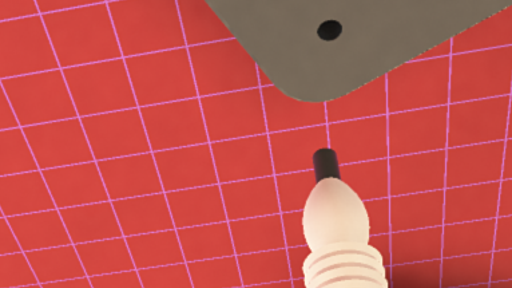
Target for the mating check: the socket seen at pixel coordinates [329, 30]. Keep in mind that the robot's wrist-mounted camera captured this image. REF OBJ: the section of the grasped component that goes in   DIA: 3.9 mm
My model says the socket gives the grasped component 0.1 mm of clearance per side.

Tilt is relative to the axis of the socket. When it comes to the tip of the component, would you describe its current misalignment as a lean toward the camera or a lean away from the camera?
Toward
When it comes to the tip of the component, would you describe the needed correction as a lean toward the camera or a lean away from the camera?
Away
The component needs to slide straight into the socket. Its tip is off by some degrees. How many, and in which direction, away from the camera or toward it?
3.1 degrees, toward the camera.
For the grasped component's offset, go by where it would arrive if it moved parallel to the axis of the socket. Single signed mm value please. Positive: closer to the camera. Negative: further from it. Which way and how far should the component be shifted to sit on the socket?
9
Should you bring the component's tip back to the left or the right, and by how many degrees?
The left, 2.7°
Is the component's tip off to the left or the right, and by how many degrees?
The right, 2.7°
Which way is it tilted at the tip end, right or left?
right
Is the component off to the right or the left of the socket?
It's off to the left.
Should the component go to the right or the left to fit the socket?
It should go to the right.
